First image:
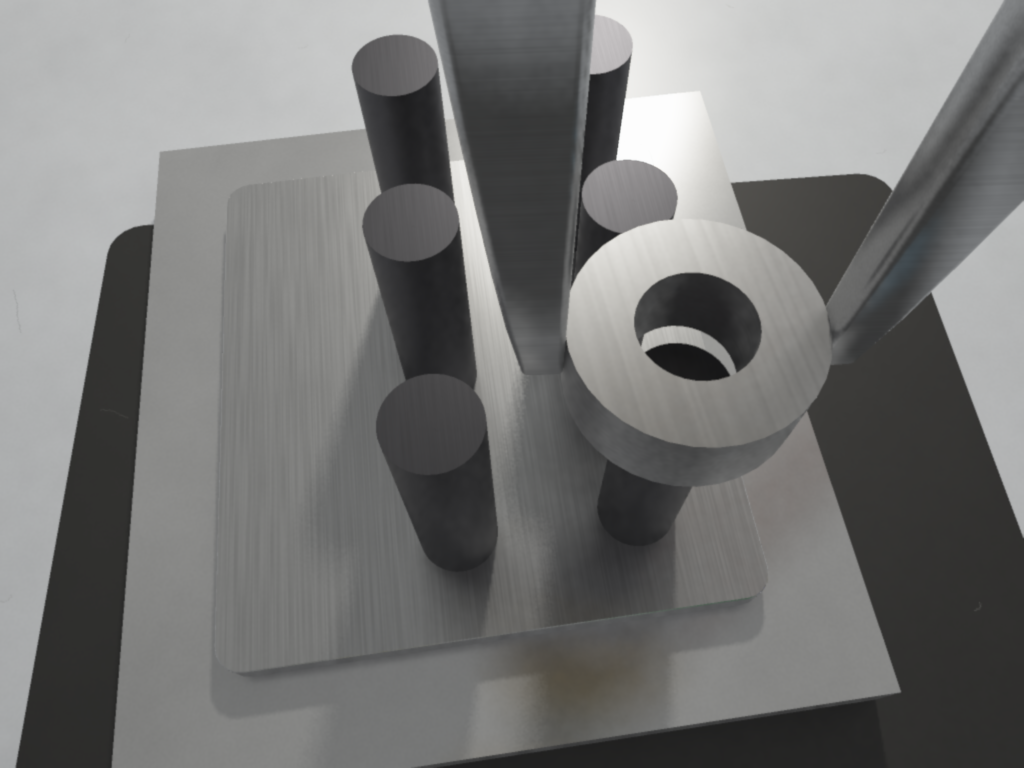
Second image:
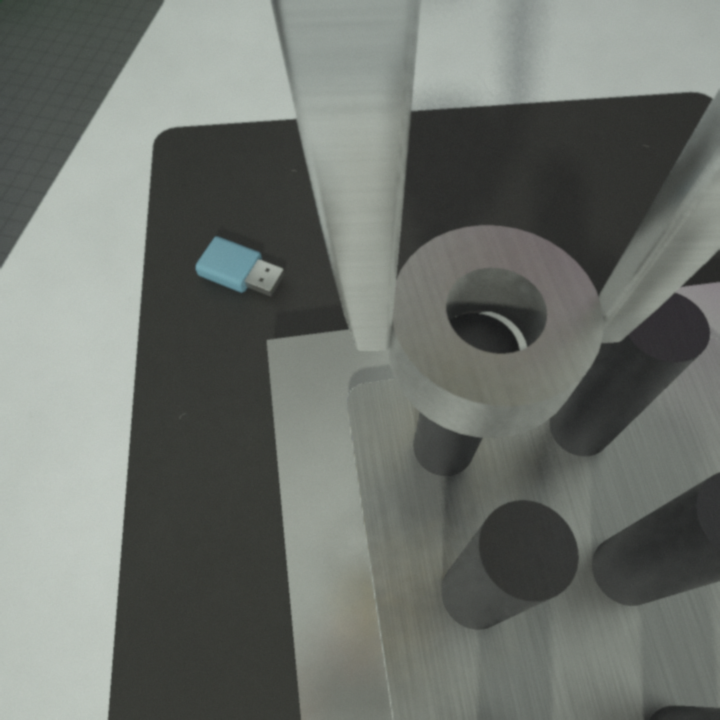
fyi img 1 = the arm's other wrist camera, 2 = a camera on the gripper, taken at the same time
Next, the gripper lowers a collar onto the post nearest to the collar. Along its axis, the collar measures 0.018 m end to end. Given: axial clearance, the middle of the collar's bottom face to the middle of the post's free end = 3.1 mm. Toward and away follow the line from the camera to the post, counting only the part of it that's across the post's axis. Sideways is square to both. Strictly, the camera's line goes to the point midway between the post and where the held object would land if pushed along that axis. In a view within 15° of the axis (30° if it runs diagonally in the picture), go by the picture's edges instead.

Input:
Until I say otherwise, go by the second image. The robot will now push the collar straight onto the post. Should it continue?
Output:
Not yet. Shift the collar 1.0 mm to the left and 1.2 mm further from the camera. Then push it straight on.
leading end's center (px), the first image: (679, 374)
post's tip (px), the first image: (680, 389)
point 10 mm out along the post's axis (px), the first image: (689, 364)
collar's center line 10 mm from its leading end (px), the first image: (689, 347)
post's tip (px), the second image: (477, 349)
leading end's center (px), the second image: (482, 349)
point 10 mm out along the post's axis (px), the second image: (484, 328)
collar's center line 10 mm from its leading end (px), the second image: (489, 327)
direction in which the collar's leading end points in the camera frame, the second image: [0.01, 0.45, 0.89]
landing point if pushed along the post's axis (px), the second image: (479, 355)
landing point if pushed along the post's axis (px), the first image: (676, 382)

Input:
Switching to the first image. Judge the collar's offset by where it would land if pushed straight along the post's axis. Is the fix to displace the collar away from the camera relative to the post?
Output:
No

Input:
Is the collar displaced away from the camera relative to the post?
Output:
Yes
